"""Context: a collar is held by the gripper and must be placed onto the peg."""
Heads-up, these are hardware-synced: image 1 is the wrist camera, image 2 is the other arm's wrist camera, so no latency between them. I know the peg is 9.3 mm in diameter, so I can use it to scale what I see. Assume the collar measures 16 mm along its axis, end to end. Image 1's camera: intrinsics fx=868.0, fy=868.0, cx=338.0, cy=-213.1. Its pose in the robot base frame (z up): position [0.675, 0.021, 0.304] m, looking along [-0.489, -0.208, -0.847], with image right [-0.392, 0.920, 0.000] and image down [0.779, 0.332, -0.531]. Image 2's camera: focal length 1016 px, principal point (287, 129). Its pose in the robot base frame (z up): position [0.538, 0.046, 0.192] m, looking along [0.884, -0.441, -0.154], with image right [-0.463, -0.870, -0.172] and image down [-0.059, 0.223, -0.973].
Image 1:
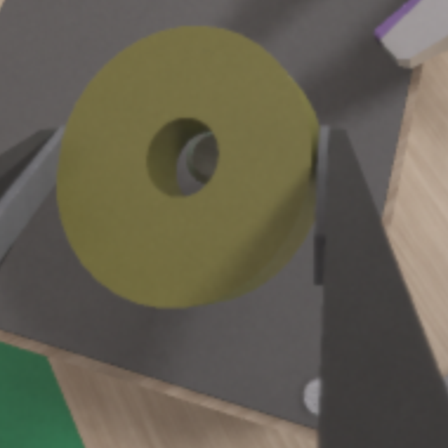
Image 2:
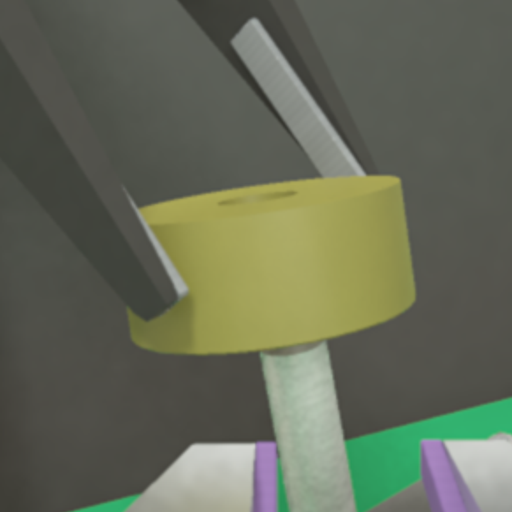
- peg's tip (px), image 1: (211, 155)
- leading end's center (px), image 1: (209, 167)
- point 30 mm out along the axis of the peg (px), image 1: (185, 118)
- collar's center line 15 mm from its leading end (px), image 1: (184, 157)
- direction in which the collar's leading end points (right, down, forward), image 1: [0.12, 0.48, 0.87]
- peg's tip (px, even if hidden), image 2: (290, 333)
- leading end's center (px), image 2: (273, 314)
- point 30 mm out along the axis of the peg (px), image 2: (252, 121)
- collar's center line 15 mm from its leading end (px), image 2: (259, 207)
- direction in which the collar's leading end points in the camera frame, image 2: [0.14, 0.99, 0.03]
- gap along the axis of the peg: 2.6 mm
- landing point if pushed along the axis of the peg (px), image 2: (277, 332)
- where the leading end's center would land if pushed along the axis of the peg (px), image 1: (210, 170)
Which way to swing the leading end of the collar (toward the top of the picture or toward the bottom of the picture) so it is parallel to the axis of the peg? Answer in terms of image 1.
down
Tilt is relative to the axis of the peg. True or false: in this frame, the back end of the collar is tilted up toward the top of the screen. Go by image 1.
False
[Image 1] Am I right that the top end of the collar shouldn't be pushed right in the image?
No
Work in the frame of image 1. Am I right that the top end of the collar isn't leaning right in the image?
Yes
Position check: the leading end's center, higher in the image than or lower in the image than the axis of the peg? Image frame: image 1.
lower
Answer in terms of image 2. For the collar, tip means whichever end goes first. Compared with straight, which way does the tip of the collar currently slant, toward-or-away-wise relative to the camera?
Toward the camera
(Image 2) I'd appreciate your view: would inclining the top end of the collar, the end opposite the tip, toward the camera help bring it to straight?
Yes
